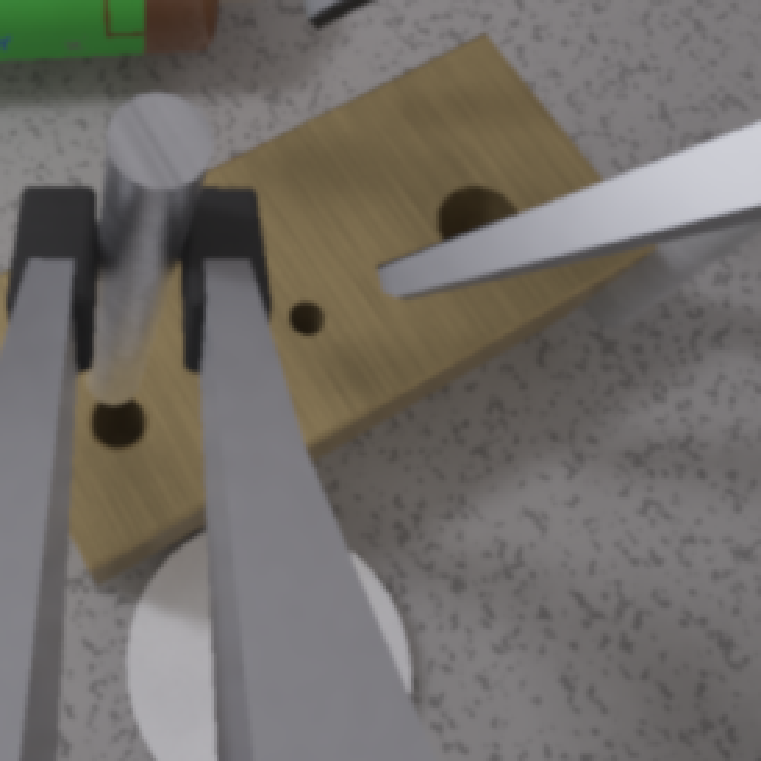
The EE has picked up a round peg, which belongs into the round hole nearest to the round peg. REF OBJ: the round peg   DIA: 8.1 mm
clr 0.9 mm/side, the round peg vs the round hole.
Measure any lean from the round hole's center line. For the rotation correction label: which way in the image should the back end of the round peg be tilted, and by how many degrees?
Left, 4°
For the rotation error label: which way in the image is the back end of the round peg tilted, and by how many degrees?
Right, 4°
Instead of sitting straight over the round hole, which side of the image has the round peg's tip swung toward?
Left
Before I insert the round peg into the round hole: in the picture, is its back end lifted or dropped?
Dropped
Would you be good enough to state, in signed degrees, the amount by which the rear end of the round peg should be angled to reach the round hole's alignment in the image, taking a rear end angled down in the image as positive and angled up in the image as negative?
-2°
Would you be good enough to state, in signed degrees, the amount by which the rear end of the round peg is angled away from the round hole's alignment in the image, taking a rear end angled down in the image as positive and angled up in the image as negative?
+2°
